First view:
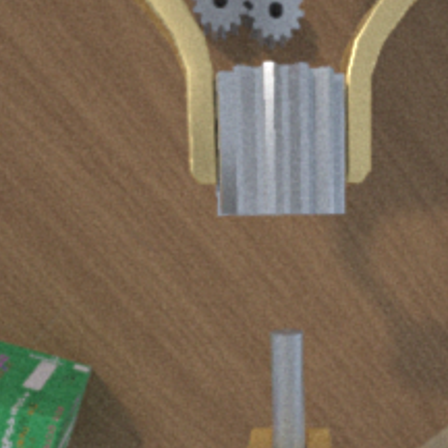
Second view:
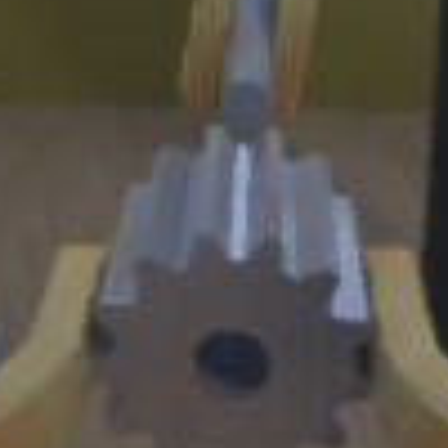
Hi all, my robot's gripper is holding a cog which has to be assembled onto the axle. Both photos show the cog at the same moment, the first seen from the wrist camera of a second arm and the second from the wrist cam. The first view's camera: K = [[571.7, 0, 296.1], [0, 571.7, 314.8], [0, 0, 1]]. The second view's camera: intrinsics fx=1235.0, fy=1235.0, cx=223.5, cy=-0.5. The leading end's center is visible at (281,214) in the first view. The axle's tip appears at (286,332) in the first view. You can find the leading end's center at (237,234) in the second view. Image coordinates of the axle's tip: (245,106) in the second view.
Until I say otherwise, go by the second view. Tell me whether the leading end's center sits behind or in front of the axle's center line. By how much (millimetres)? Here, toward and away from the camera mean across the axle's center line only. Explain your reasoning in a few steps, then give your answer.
The second view: leading end at (237,234), axle at (245,106)
The first view: leading end at (281,214), axle at (286,332)
Let g be the gap along the axis, d the offset away from the second view's camera, and s the offset to the right in the second view
s ≈ -0.3 mm
In the second view it looks 12.3 mm out along the axis: 0.35 g + 0.94 d = 12.3
In the first view it looks 21.1 mm out along the axis: 0.98 g + 0.19 d - 0.02 s = 21.1
Solving: g = 20.5 mm, d = 5.5 mm
So: 5.5 mm behind

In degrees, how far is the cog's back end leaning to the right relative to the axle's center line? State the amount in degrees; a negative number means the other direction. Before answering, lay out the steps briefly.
Leading end at (237,234)
20 mm back along its center line: (231,345)
If it were straight, that would be at (232,345)
The difference has a component of 1.1 px to the left
At about 12.45 px/mm, that's 1.1 / 12.45 = 0.1 mm
Its back end leans asin(0.1 / 20) = 0° that way
So: 0

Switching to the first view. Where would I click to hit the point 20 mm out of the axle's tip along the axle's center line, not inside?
(284,216)

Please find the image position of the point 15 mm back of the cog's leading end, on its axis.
(280,127)

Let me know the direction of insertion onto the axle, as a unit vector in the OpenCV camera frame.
[0.02, 0.99, 0.16]

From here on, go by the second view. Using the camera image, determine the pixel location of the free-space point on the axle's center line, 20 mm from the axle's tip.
(243,179)

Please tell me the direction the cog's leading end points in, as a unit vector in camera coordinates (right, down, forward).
[0.04, -0.26, 0.96]

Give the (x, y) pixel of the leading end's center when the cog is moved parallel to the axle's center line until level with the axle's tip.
(241,153)

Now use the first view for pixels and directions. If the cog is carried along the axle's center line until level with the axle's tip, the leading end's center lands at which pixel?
(284,326)

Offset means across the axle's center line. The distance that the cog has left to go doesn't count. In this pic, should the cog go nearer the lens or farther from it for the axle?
Nearer

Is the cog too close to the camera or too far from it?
Too far
